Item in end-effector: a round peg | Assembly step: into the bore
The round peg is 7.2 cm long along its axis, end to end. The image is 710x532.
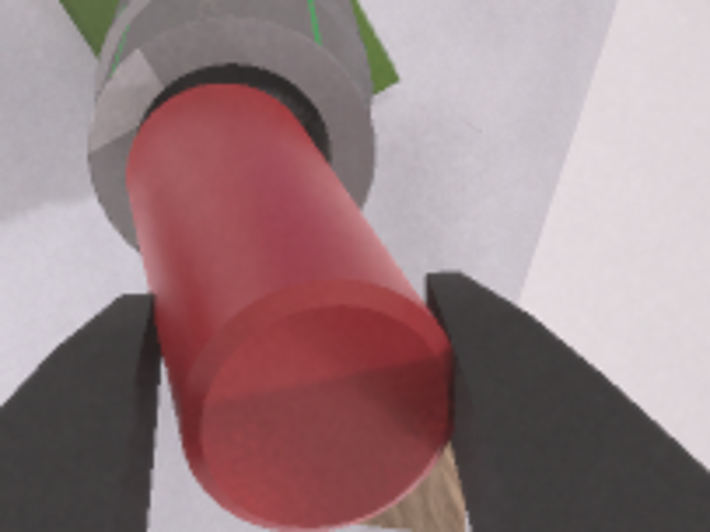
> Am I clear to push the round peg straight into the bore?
No. Swing the round peg's tail end 8.9° left and 3.3° farther from the camera, pivoting on its tip. Shift the round peg 2 mm right. Then slide it straight in.

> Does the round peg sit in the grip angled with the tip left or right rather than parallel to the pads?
left
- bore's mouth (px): (233, 158)
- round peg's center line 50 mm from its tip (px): (282, 318)
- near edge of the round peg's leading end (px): (221, 92)
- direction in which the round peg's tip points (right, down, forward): [-0.22, -0.36, 0.91]
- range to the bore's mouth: 18.5 cm
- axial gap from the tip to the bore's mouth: 4 mm
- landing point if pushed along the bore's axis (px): (219, 159)
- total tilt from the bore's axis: 9.5°
